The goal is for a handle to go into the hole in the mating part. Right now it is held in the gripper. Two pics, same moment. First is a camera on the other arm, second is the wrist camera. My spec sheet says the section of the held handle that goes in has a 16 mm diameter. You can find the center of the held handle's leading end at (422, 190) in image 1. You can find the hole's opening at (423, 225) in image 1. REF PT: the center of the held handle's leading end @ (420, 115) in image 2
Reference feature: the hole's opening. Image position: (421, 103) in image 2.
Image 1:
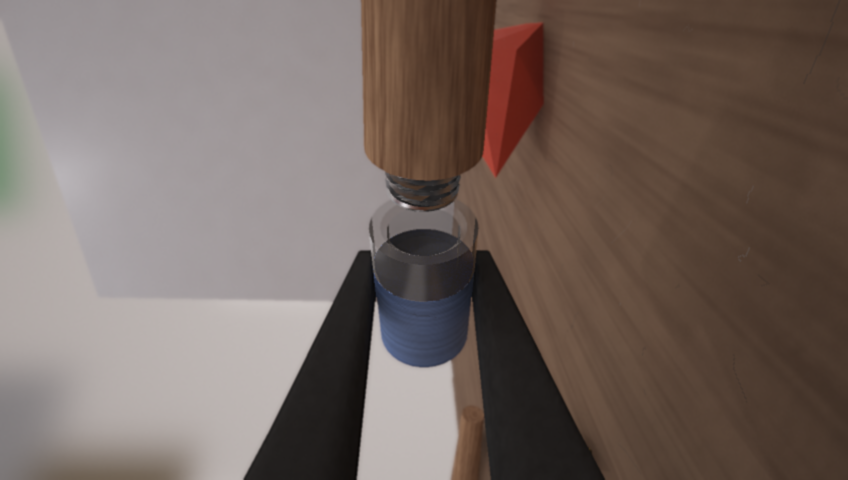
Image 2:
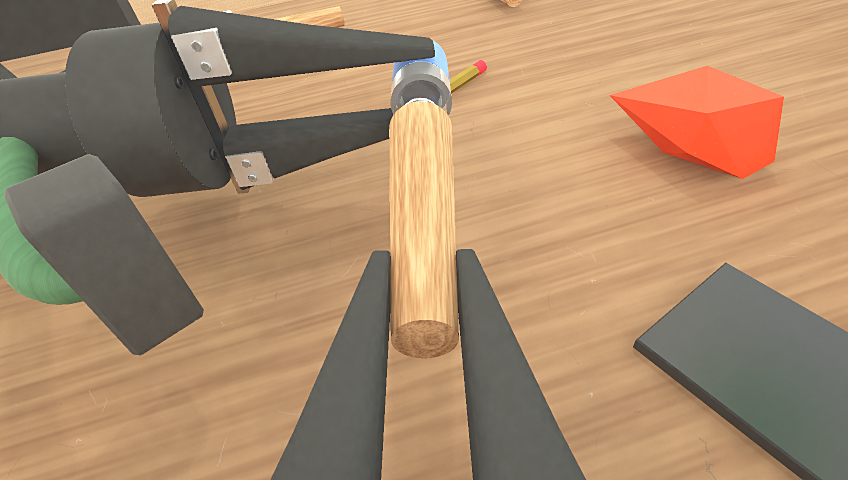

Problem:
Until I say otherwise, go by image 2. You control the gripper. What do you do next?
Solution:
It's lined up and straight, so guide it straight in.
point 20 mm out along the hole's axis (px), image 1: (423, 150)
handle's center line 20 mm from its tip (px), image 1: (425, 103)
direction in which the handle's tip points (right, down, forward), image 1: [-0.03, 0.73, 0.68]
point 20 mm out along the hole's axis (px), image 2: (421, 127)
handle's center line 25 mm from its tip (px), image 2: (421, 151)
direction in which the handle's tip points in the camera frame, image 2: [-0.02, -0.70, 0.71]
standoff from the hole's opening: 10 mm
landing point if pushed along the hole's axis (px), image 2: (420, 103)
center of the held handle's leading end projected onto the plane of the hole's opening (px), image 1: (422, 226)
